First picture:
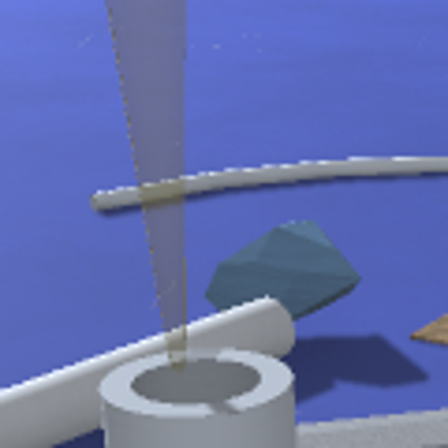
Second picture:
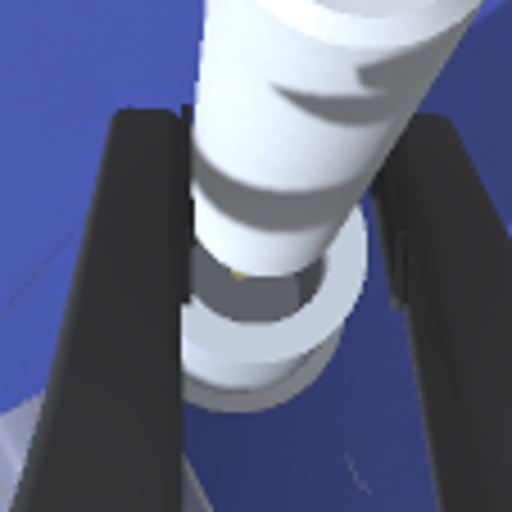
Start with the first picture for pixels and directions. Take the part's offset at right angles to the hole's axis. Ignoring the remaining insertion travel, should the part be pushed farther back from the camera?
No.

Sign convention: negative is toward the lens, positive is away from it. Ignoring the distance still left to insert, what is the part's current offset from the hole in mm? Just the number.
1.8

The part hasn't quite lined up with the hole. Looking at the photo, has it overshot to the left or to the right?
It has overshot to the left.

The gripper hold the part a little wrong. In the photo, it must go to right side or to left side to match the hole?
Right side

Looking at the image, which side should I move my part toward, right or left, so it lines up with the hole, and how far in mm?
Right, 2.0 mm
